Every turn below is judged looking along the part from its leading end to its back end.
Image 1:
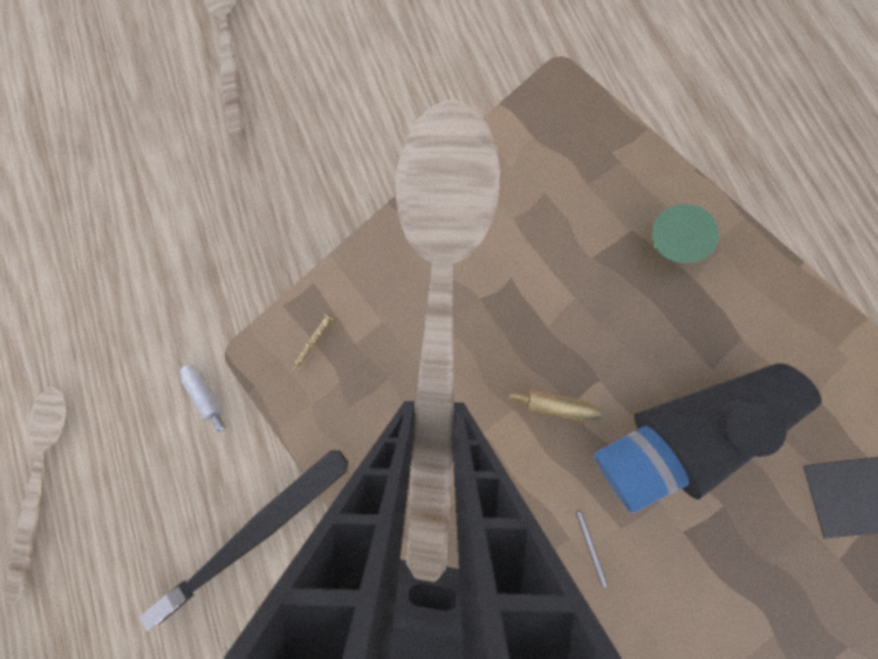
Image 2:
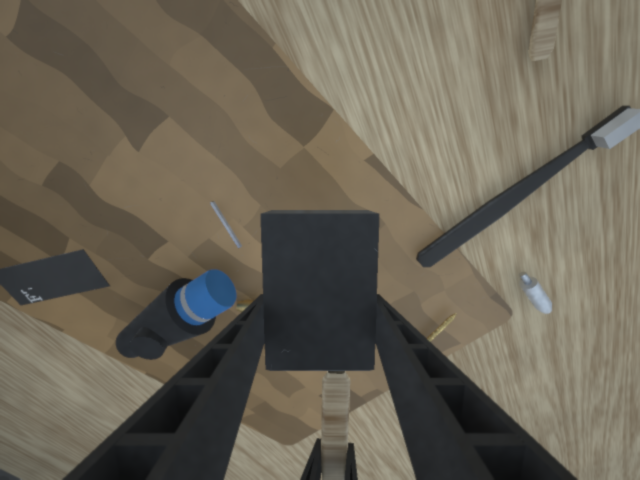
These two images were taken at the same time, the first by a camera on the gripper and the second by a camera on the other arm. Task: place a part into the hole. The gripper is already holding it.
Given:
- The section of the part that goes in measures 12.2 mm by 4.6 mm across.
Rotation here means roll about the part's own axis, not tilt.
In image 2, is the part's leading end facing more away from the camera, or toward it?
Toward
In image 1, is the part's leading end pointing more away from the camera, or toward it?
Away
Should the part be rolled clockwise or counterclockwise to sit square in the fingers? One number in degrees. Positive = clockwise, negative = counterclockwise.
9.5
